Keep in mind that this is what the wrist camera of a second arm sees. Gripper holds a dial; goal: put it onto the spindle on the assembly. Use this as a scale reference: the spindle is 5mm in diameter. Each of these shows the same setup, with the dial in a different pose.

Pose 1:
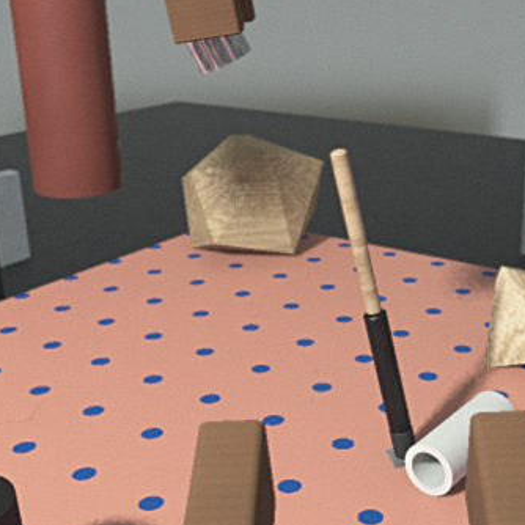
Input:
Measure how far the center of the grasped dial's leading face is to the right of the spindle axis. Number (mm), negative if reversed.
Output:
-26.2
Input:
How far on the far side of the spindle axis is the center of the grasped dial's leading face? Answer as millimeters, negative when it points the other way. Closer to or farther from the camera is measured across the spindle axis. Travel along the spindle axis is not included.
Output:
+14.8
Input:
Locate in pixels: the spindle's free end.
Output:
(338, 150)
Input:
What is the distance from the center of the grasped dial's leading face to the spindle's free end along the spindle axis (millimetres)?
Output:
30.9 mm

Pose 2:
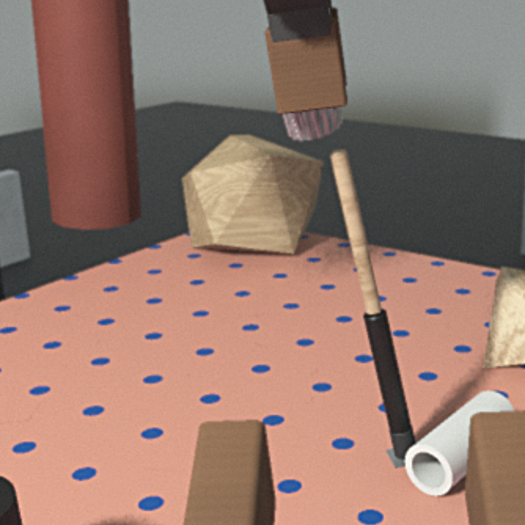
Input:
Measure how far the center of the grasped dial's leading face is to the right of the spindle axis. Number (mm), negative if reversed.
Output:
-4.9
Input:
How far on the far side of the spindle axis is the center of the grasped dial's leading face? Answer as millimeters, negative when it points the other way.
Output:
+0.7
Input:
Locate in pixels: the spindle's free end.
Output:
(338, 150)
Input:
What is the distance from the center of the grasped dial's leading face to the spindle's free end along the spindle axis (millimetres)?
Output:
8.2 mm
